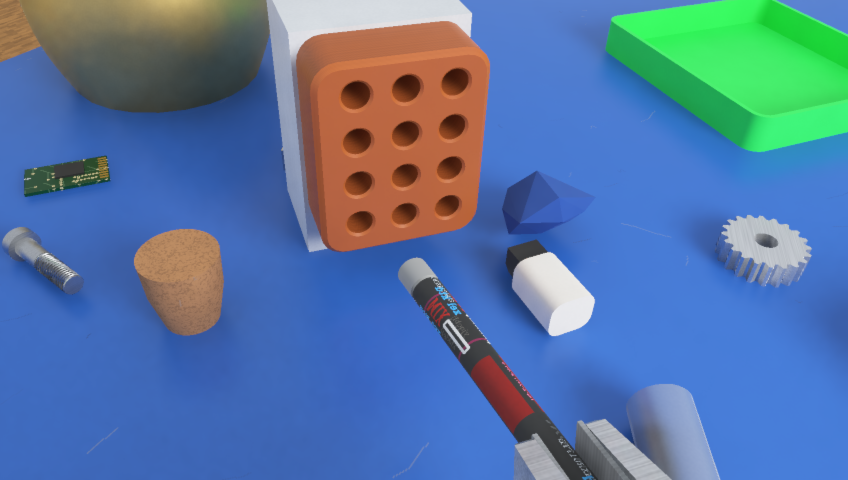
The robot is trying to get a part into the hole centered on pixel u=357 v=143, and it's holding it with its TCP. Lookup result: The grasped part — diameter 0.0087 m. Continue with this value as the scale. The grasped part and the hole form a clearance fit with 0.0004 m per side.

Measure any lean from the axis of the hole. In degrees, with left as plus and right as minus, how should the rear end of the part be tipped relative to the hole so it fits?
+8°
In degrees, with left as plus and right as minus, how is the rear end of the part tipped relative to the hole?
-8°
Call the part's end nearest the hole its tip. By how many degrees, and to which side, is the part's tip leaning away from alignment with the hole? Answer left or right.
8 degrees, left
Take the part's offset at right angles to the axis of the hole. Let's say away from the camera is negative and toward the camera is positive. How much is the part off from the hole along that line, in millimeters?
-8.8 mm
